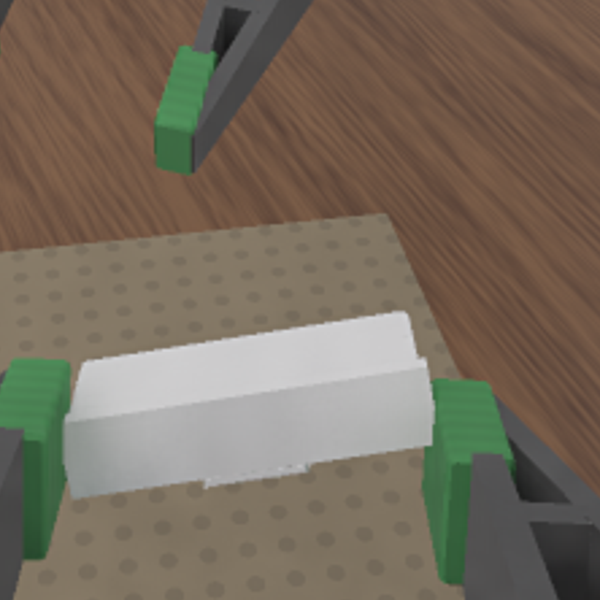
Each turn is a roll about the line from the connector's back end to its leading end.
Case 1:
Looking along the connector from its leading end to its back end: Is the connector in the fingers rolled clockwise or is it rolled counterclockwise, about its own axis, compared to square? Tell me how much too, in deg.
Clockwise, 13°
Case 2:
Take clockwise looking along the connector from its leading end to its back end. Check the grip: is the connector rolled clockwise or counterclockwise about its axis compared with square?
Clockwise
